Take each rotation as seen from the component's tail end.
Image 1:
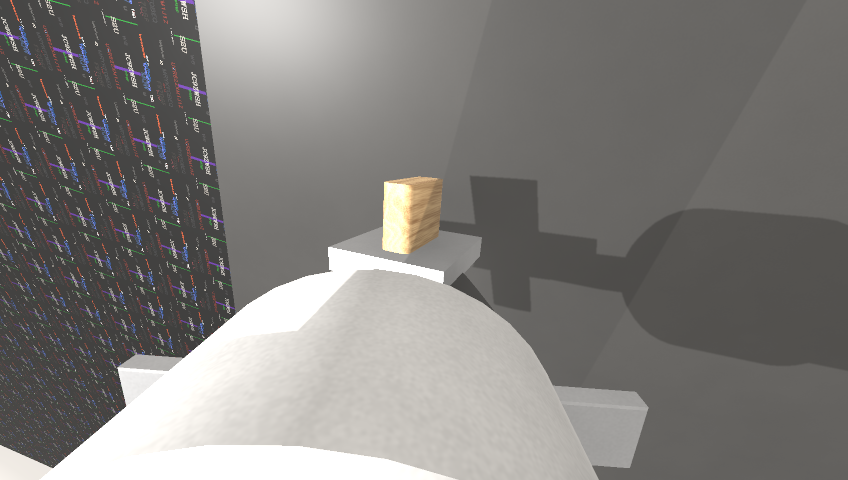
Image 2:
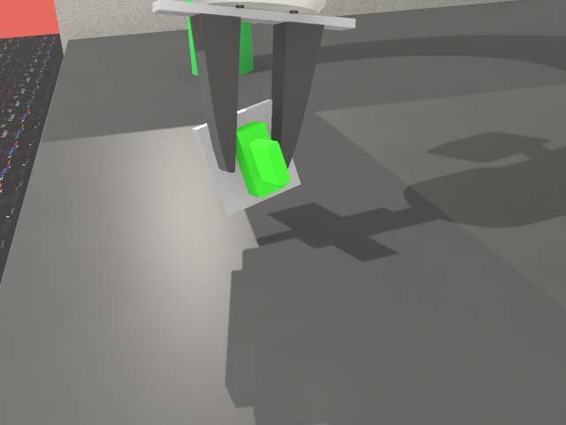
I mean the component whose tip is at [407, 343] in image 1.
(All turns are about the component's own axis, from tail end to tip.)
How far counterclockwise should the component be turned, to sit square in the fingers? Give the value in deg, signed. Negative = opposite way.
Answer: 22
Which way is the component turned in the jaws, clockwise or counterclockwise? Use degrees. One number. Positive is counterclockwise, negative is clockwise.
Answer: -22
